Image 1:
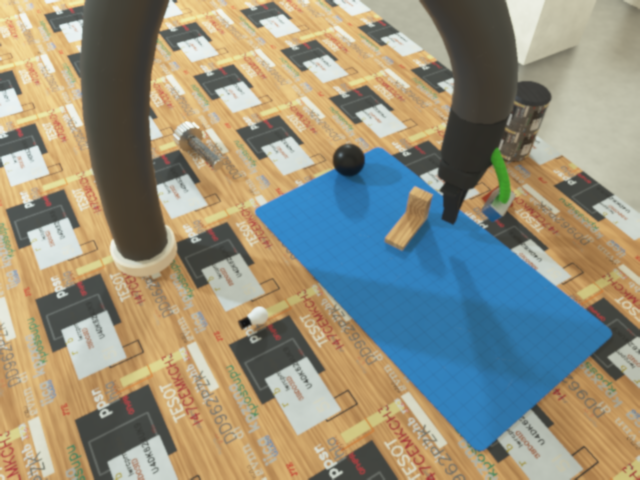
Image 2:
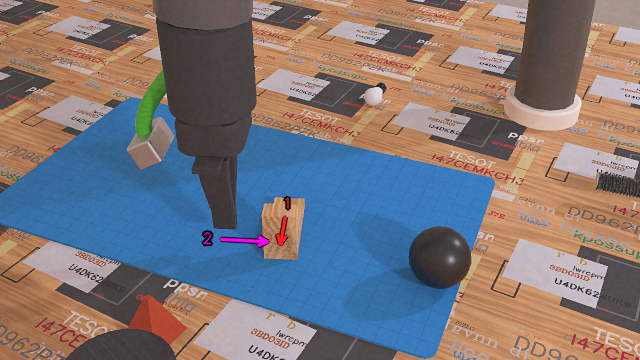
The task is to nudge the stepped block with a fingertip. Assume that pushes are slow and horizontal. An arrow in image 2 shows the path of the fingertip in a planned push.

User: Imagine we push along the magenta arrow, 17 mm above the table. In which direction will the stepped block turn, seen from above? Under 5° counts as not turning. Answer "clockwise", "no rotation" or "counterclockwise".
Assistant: counterclockwise
